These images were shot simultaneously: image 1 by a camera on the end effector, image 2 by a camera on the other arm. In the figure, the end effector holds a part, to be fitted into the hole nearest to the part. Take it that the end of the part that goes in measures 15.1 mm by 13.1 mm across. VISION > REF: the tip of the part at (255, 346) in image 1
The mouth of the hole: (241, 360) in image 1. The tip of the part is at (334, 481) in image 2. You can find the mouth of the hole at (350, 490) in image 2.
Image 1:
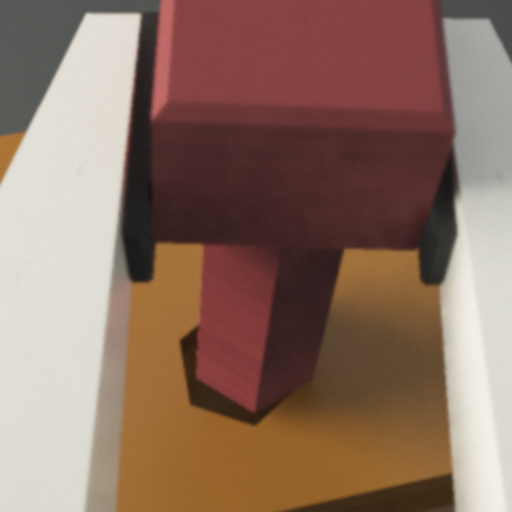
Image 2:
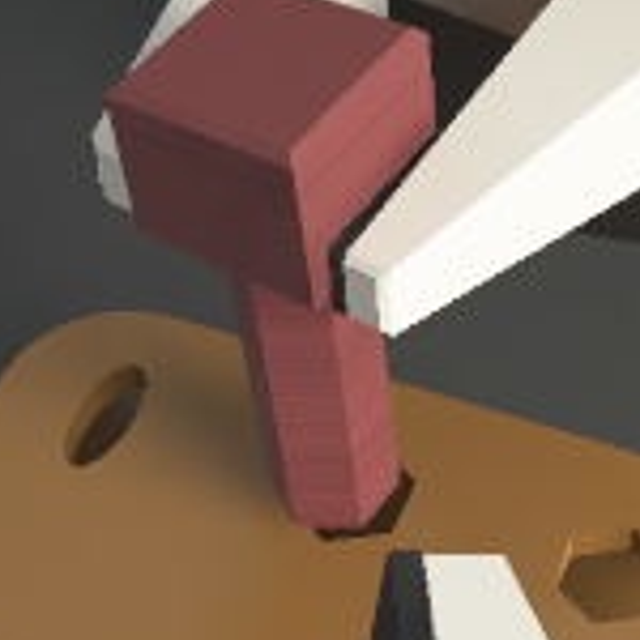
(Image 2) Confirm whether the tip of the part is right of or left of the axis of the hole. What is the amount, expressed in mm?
Left, 2 mm

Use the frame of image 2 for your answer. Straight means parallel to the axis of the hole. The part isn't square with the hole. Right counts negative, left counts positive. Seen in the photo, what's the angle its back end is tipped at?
3°

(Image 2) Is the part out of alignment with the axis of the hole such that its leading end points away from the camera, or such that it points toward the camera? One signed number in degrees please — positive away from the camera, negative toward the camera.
-1

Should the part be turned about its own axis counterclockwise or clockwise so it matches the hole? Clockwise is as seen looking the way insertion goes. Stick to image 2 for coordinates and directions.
Counterclockwise
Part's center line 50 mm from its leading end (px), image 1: (290, 96)
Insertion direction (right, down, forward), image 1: [-0.03, 0.64, 0.77]
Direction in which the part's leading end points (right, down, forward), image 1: [-0.08, 0.64, 0.76]
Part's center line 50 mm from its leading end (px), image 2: (282, 157)
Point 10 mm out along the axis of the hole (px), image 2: (346, 437)
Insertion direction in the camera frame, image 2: [0.12, 0.58, 0.80]
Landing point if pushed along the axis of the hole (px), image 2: (335, 490)
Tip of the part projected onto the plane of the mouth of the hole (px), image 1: (255, 353)

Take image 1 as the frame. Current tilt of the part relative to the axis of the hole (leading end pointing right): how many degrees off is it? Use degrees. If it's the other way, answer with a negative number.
-3

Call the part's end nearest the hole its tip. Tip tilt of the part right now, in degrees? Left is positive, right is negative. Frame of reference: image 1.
+3°
